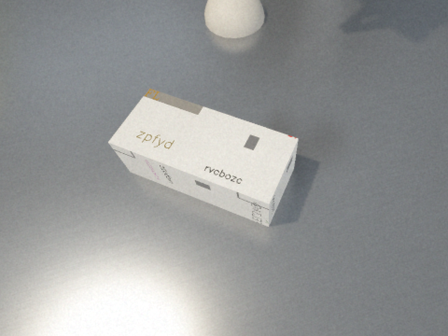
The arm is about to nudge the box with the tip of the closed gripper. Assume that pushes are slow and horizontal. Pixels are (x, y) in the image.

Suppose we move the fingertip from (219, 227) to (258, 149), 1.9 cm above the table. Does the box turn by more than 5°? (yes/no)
yes

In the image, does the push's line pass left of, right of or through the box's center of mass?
Right of it

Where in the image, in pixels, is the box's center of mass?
(208, 156)
